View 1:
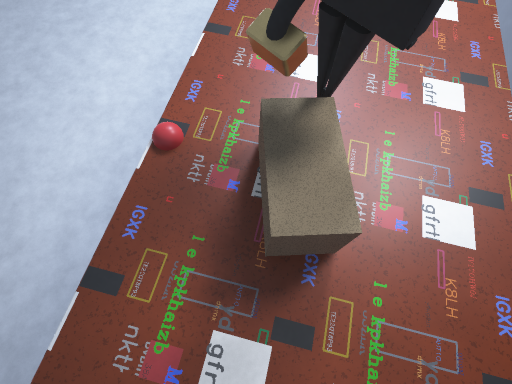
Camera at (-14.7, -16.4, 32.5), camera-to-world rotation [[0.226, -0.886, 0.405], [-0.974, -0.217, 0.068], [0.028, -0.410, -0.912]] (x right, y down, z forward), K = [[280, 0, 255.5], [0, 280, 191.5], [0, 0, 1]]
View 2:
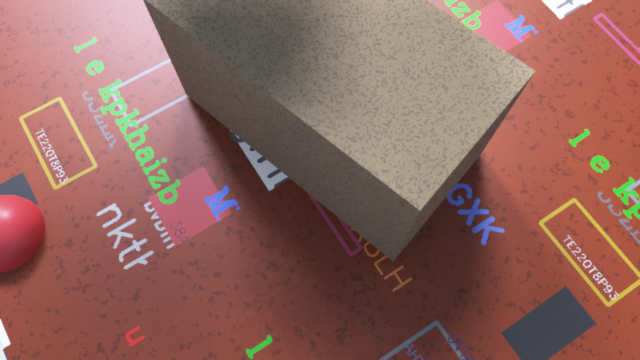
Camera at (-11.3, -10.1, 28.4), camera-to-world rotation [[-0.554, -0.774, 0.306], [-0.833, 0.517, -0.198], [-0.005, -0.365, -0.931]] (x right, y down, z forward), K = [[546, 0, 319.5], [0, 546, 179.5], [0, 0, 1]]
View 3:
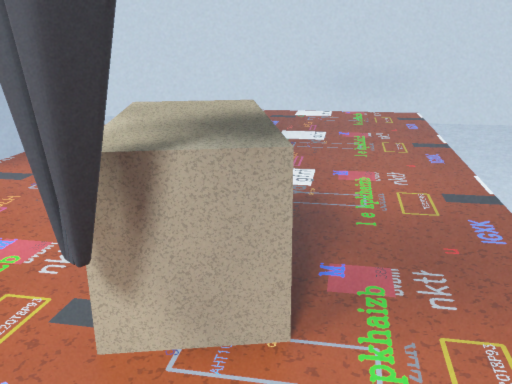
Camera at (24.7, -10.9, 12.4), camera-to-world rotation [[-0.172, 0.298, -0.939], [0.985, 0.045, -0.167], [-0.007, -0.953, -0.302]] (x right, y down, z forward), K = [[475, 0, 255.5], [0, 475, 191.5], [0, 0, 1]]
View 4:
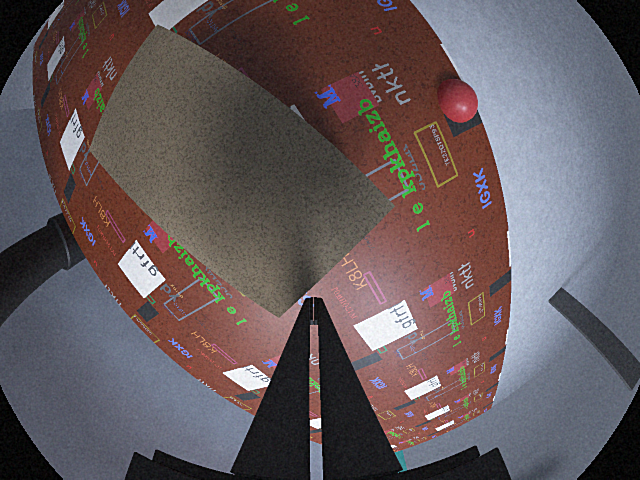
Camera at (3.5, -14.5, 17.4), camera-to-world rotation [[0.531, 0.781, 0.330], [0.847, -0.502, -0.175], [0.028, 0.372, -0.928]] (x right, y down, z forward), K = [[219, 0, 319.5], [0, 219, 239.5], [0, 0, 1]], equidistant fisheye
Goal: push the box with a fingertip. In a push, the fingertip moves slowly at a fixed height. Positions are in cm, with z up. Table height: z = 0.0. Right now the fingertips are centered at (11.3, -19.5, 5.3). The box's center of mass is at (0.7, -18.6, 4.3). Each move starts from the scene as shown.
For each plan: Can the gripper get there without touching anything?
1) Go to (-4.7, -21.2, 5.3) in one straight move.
No
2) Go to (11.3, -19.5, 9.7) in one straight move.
Yes
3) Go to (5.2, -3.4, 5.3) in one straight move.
Yes
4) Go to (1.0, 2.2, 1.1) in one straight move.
No
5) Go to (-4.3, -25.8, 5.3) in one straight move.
No
